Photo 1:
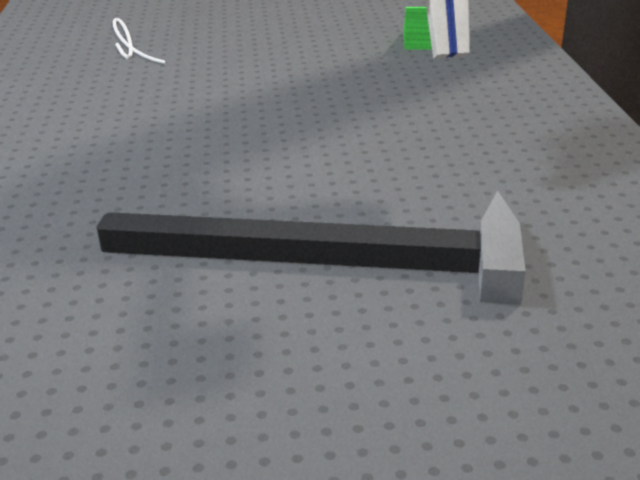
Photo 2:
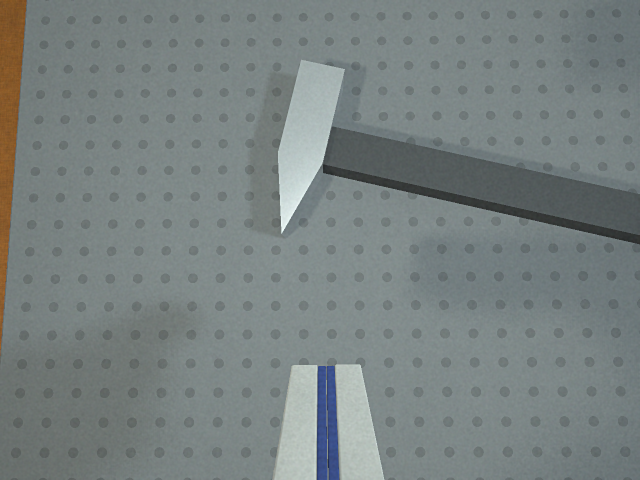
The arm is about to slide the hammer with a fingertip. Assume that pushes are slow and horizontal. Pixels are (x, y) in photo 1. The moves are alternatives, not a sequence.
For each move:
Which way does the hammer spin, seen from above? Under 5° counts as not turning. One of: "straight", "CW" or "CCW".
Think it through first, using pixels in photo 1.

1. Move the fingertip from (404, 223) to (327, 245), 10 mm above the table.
Center of mass: (466, 250)
Looking along the push, its line passes 38 mm right of the center of mass.
Pushing on the right turns it counterclockwise.
Answer: CCW

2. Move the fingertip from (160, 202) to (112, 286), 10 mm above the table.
Center of mass: (466, 250)
Looking along the push, its line passes 176 mm right of the center of mass.
Pushing on the right turns it counterclockwise.
Answer: CCW

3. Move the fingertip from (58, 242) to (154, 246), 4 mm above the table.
Center of mass: (466, 250)
The line of the push goes through the center of mass.
That leaves almost no lever to turn it.
Answer: straight
